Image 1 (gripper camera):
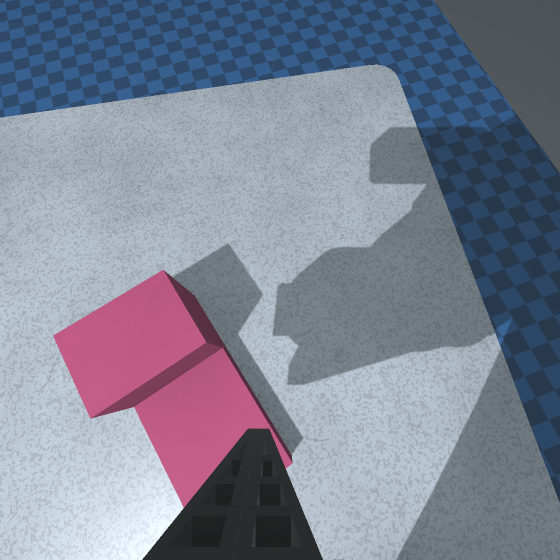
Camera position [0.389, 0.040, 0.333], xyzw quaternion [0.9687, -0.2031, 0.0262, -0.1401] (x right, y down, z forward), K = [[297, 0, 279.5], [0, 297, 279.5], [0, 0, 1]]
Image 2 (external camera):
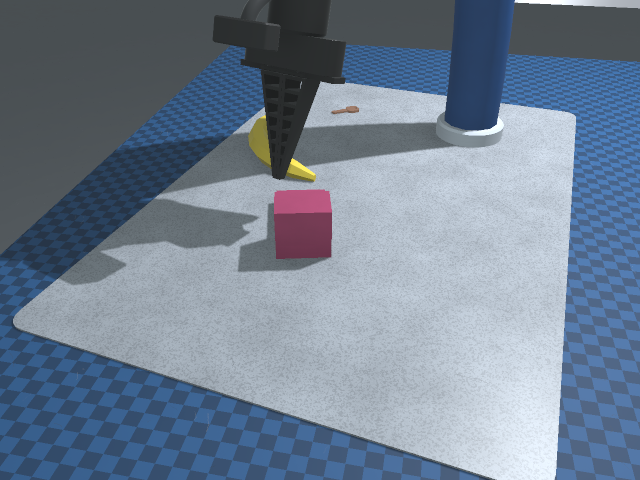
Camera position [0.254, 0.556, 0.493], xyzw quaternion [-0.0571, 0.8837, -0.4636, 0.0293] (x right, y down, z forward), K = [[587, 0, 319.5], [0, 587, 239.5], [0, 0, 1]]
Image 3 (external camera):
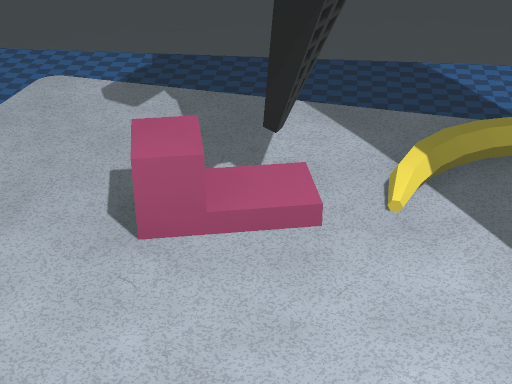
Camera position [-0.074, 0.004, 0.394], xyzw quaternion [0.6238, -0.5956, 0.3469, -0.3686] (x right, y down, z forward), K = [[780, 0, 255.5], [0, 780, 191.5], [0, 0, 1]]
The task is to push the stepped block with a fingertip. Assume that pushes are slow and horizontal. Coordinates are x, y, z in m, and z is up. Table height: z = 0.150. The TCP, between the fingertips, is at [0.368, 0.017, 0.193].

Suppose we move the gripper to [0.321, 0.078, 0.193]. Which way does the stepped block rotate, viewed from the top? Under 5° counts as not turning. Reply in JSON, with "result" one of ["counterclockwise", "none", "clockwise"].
{"result": "none"}
